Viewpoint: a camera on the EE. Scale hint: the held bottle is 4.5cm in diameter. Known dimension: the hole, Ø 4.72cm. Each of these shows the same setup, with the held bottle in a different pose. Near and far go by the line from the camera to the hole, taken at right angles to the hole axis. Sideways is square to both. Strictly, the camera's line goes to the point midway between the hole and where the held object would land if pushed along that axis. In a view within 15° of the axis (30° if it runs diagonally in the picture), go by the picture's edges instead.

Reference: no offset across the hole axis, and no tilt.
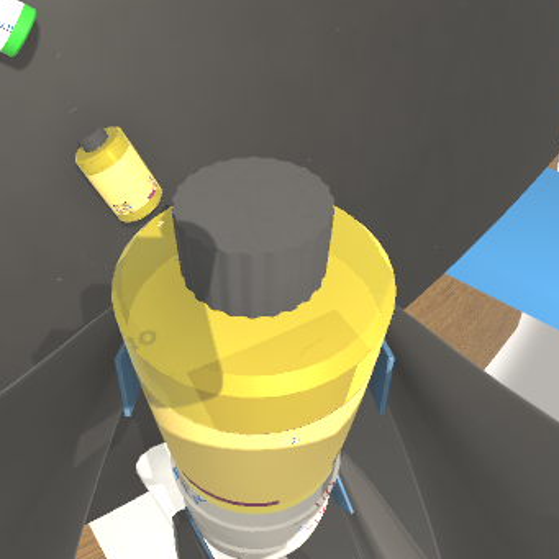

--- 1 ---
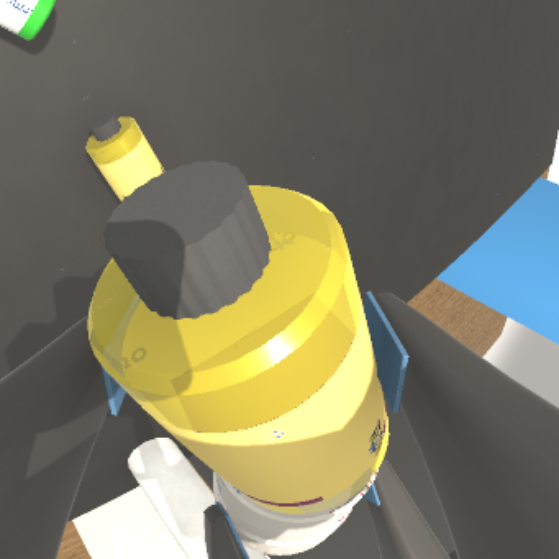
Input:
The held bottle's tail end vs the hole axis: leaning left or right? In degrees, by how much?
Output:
left, 20°

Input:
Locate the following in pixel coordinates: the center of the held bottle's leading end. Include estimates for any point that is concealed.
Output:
(305, 437)

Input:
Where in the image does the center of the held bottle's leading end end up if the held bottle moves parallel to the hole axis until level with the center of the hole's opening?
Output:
(300, 452)

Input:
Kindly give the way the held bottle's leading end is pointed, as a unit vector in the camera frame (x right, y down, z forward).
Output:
[0.31, 0.80, 0.52]

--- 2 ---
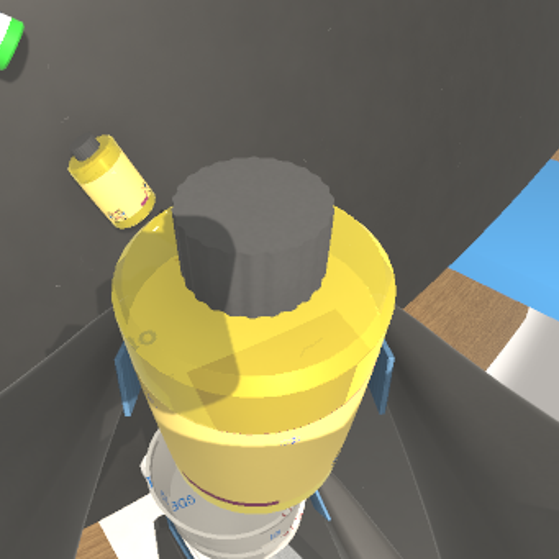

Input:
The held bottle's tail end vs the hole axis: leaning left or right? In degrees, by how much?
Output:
right, 2°

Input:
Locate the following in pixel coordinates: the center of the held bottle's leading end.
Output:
(255, 439)

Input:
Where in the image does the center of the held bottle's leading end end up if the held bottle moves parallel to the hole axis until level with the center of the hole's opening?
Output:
(256, 458)

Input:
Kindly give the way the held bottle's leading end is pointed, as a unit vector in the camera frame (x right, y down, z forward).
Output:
[0.00, 0.83, 0.56]

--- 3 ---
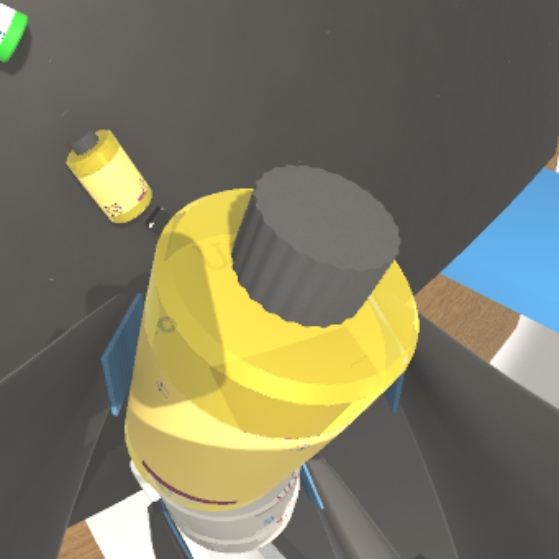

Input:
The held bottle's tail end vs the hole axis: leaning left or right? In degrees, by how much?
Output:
right, 16°

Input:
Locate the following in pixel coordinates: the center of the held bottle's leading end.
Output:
(207, 435)

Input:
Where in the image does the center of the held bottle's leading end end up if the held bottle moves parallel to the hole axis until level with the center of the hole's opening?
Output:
(212, 455)

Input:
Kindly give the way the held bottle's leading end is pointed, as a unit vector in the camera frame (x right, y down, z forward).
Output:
[-0.29, 0.79, 0.54]

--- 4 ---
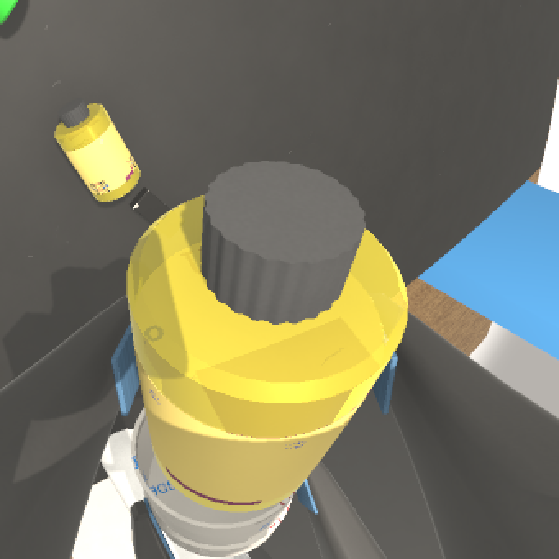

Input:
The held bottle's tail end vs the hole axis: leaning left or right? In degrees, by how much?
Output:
right, 2°

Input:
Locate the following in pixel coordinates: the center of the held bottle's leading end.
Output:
(235, 437)

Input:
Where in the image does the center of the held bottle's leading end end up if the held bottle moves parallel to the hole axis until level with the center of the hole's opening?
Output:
(234, 441)

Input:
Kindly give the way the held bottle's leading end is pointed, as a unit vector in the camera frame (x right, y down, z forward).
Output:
[-0.12, 0.81, 0.57]

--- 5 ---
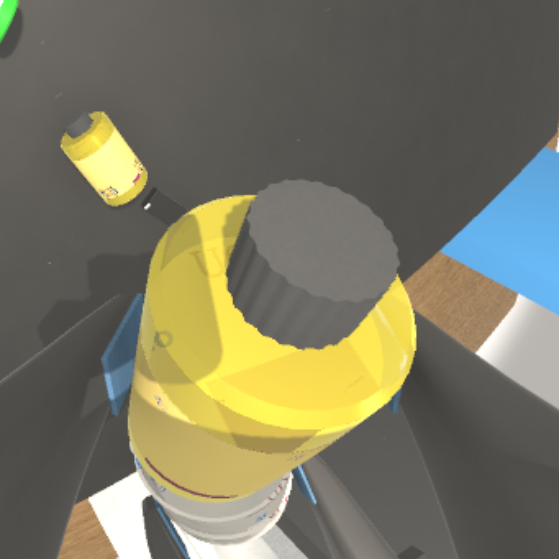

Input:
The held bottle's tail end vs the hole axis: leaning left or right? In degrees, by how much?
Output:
right, 15°

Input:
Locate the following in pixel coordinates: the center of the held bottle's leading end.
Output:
(209, 426)

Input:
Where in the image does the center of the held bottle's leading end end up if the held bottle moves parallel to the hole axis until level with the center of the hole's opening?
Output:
(213, 443)

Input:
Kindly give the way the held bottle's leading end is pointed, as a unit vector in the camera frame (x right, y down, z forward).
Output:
[-0.28, 0.74, 0.61]

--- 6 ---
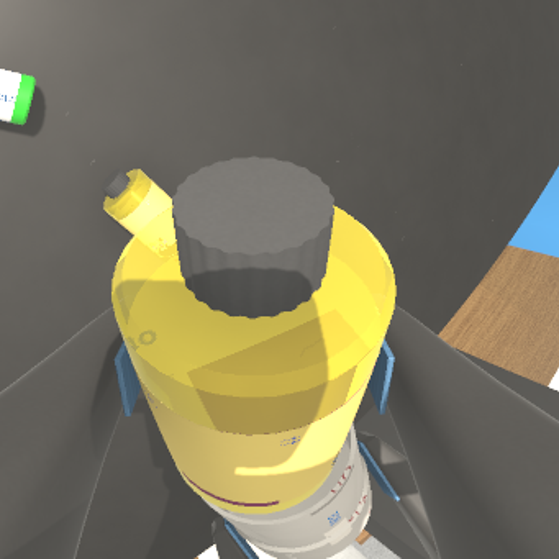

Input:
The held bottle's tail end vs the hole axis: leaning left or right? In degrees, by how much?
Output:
right, 12°

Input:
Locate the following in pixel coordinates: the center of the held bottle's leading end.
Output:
(255, 439)

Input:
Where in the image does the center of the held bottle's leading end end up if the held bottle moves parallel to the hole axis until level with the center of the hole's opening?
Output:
(262, 450)

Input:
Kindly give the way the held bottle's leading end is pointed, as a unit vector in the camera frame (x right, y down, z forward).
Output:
[0.00, 0.83, 0.56]

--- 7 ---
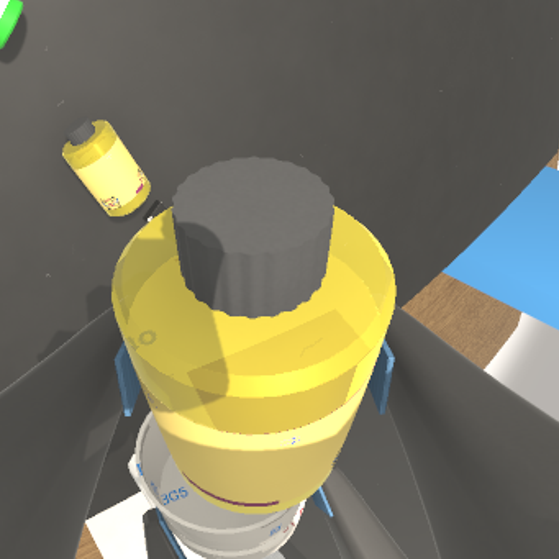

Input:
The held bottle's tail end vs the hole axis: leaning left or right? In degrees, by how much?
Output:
0°

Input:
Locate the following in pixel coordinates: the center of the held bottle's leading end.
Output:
(255, 439)

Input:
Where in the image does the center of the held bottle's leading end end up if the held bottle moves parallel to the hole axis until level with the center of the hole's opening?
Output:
(255, 443)

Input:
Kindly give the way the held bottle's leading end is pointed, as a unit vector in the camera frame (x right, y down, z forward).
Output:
[0.00, 0.83, 0.56]
